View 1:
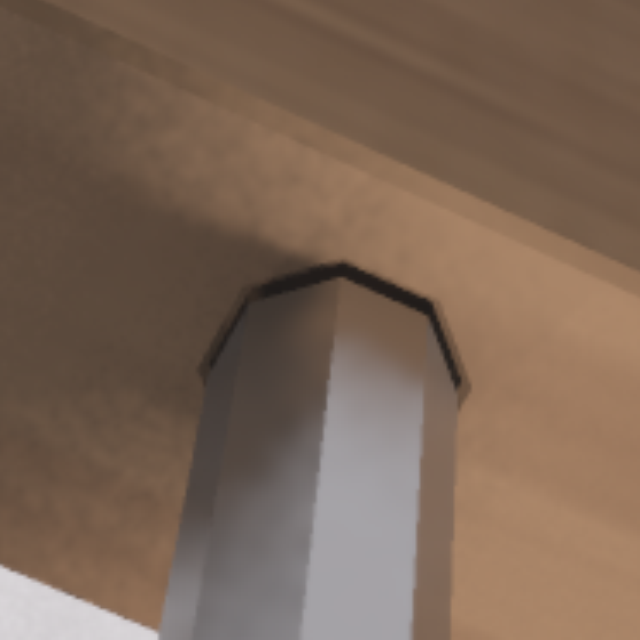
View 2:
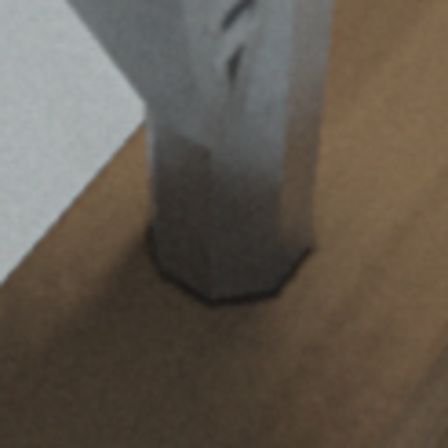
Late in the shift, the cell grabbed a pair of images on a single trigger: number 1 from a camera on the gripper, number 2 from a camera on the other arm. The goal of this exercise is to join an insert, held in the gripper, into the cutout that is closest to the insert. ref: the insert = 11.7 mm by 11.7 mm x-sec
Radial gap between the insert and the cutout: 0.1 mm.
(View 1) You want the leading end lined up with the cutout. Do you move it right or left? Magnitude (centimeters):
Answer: Right, 0.01 cm

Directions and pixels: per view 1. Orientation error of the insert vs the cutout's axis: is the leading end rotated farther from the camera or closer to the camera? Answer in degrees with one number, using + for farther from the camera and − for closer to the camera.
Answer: 0
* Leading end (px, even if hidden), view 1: (333, 380)
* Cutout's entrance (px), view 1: (334, 378)
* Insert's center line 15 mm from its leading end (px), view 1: (313, 565)
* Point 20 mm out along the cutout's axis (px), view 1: (307, 634)
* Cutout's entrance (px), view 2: (229, 232)
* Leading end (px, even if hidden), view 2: (229, 232)
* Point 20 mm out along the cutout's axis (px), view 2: (231, 83)
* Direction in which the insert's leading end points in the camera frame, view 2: [-0.01, 0.56, 0.83]
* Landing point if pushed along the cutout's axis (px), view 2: (229, 233)
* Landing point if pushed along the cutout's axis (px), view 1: (333, 378)
